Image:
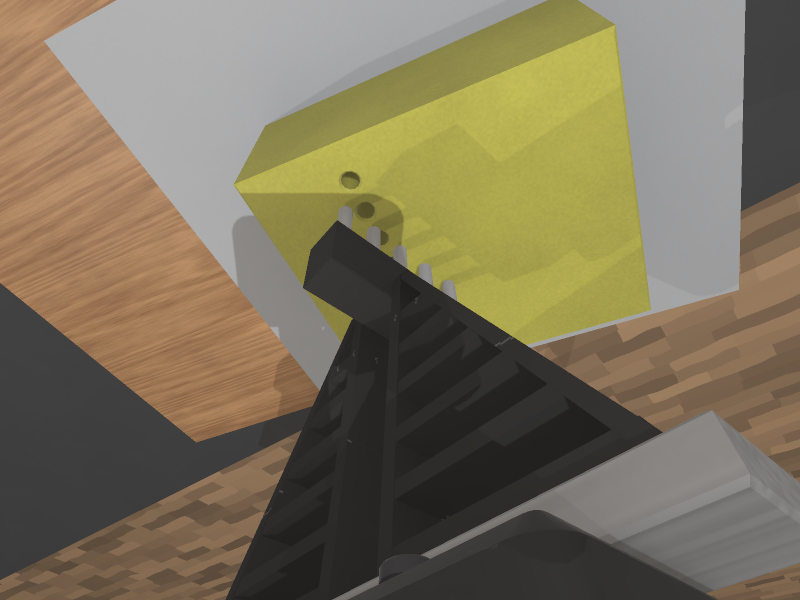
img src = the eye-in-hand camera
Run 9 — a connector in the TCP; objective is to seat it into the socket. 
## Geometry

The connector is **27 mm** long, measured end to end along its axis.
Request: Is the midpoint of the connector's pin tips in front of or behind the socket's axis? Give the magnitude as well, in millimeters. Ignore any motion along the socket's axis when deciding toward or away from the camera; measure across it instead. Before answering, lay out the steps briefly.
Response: Leading end at (399, 250), socket at (380, 239)
Gap along the axis ≈ 1.3 mm
Pushed straight in, it lands at (399, 247)
Its miss has a component of 8.1 px away from the viewer
Scale that way ≈ 3.54 px/mm
Offset = 8.1 / 3.54 = 2.3 mm
Answer: Behind, 2.3 mm
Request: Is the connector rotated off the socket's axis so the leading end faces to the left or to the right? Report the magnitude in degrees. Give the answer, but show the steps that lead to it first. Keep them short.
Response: Leading end at (399, 250)
10 mm back along its center line: (401, 275)
If it were straight, that would be at (400, 276)
The difference has a component of 0.9 px to the right
At about 4.5 px/mm, that's 0.9 / 4.5 = 0.2 mm
Its back end leans asin(0.2 / 10) = 1° that way, so its leading end points to the left
Answer: Left, 1°
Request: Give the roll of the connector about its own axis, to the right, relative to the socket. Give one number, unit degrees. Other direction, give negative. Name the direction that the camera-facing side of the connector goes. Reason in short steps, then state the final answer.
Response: Across its leading end, its midline runs from (340, 208) to (452, 288)
Matched to the socket, that would run from (369, 188) to (425, 302)
So it's rolled about 27° to the left
Answer: -27
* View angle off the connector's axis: 34°
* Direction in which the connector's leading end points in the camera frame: [-0.02, -0.63, 0.77]
